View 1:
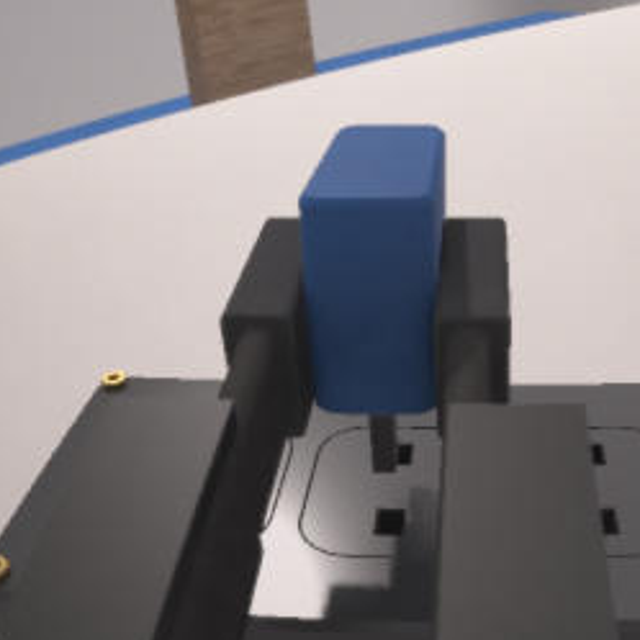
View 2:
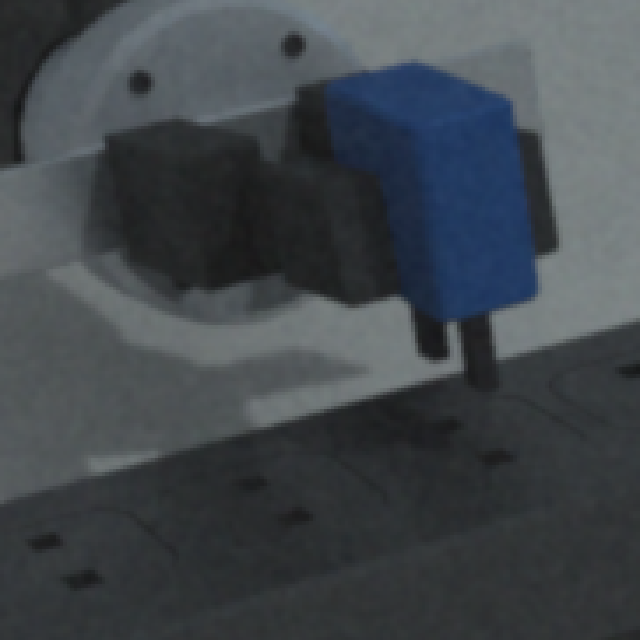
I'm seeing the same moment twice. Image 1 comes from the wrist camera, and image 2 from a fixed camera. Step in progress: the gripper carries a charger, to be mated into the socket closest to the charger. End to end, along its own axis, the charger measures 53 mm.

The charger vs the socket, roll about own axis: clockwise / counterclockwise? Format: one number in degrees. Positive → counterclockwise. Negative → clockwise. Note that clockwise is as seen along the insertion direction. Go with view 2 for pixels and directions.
0

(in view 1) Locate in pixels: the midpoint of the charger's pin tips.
(391, 430)

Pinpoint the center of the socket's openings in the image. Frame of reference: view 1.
(394, 486)

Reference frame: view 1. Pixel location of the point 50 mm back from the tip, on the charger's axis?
(379, 172)

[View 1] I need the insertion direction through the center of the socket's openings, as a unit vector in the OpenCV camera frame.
[-0.01, 0.92, 0.39]

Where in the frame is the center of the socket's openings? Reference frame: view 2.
(470, 440)

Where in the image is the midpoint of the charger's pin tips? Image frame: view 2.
(458, 372)

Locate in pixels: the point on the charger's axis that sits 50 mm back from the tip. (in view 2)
(417, 105)

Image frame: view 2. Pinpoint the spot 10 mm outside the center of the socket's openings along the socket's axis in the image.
(462, 389)

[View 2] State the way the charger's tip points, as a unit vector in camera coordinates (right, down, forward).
[0.15, 0.91, 0.38]

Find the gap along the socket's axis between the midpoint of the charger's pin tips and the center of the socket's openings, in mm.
13.3 mm

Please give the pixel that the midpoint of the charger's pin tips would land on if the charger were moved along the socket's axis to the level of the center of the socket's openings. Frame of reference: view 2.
(469, 440)

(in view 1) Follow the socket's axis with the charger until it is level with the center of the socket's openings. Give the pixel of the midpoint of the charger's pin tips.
(394, 487)
